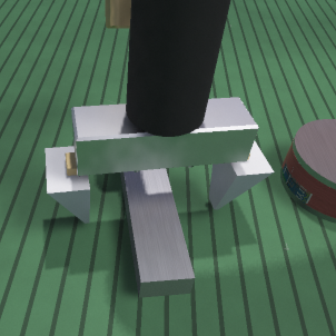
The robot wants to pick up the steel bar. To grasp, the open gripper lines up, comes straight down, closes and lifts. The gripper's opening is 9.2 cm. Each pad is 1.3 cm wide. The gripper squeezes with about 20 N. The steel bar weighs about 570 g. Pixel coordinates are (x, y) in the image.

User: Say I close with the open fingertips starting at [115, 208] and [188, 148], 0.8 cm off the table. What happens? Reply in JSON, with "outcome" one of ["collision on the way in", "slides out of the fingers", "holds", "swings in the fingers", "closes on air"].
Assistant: {"outcome": "swings in the fingers"}
